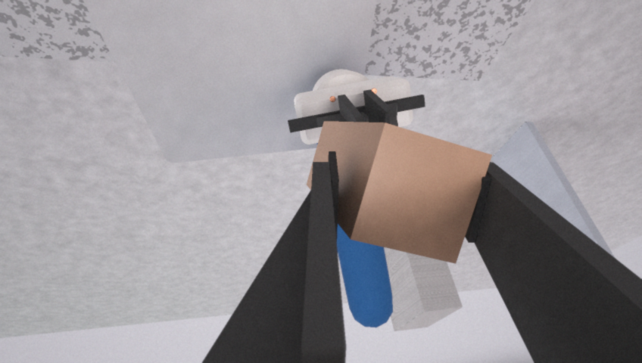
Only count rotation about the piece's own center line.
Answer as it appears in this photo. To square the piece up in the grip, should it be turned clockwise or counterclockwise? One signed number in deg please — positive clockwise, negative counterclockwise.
-15.8
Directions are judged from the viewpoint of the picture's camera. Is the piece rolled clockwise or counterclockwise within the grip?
clockwise
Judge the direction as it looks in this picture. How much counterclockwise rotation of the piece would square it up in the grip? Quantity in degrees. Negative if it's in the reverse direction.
15.8
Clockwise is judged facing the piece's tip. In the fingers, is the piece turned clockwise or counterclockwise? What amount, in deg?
15.8 degrees counterclockwise
